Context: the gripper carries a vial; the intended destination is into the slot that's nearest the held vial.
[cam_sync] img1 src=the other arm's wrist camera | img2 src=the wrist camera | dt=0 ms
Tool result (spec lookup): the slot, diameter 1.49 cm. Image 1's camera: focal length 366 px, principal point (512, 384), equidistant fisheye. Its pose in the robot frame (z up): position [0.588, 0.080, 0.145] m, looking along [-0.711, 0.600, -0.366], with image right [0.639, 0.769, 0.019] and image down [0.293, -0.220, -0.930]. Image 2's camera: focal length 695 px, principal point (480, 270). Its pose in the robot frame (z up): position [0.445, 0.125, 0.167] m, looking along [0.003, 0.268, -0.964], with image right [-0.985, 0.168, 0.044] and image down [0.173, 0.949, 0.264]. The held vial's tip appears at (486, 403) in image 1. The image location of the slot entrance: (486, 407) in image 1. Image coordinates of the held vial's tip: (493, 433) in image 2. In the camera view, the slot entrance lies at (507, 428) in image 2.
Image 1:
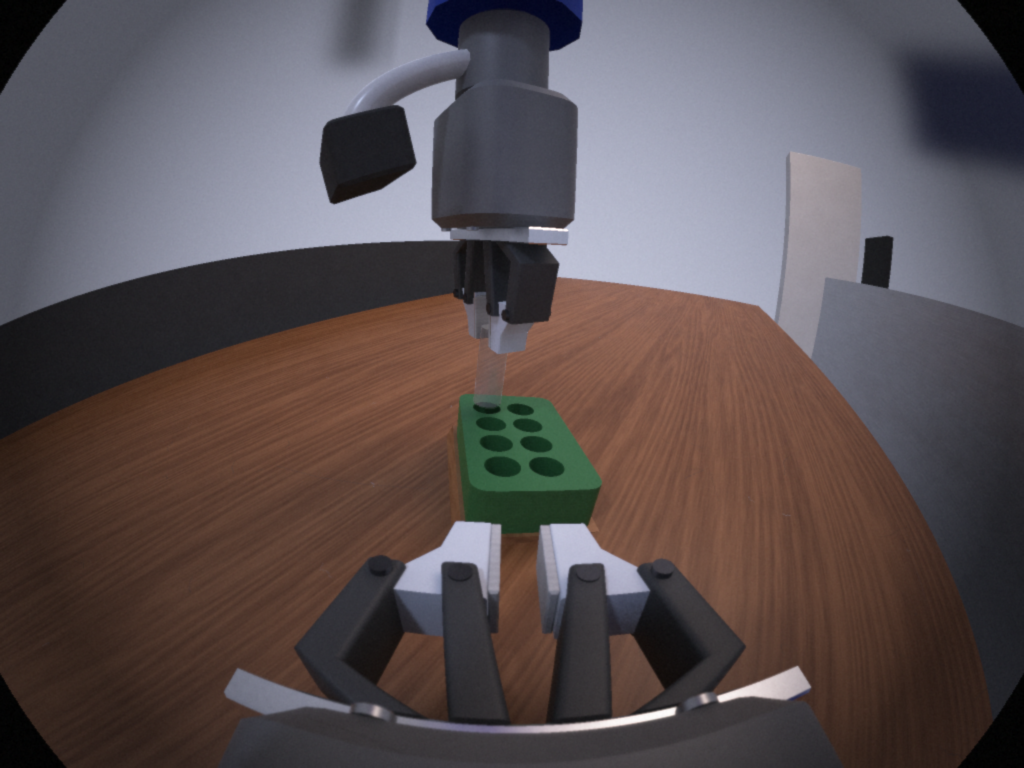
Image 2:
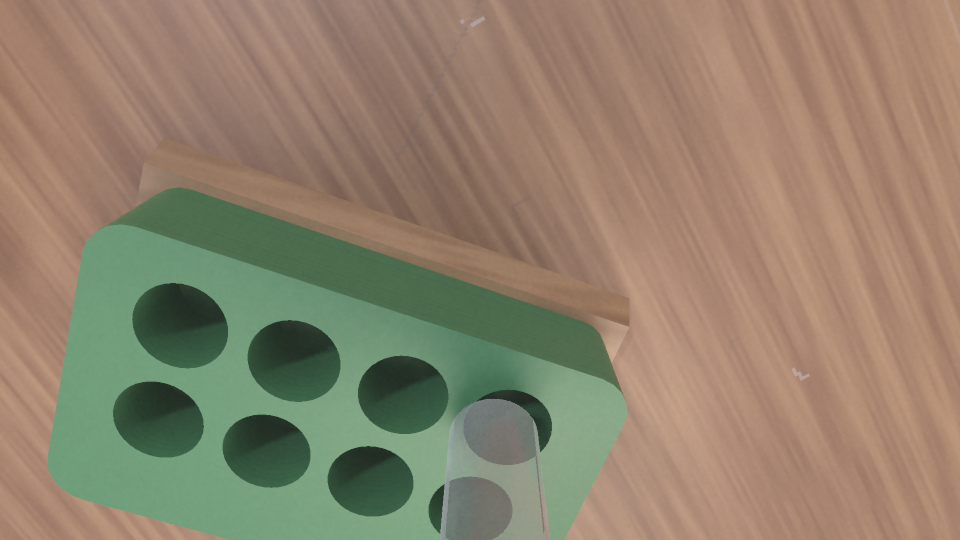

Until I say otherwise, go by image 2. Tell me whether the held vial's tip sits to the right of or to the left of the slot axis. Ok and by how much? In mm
2.4 mm left

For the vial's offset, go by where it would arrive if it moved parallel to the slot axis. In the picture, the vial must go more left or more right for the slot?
More right

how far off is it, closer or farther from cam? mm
closer, 1.8 mm

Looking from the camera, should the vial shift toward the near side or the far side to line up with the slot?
Far side
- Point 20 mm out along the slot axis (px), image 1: (490, 372)
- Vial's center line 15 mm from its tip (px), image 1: (490, 376)
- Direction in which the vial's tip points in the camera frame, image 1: [-0.13, 0.92, 0.36]
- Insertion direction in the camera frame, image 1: [-0.13, 0.93, 0.34]
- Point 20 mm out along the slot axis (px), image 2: (513, 510)
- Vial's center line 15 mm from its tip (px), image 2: (494, 495)
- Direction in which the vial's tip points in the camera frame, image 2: [0.01, -0.36, 0.93]
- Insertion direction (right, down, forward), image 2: [-0.01, -0.36, 0.93]
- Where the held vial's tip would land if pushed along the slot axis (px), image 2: (492, 419)
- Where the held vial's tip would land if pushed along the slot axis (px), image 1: (486, 410)
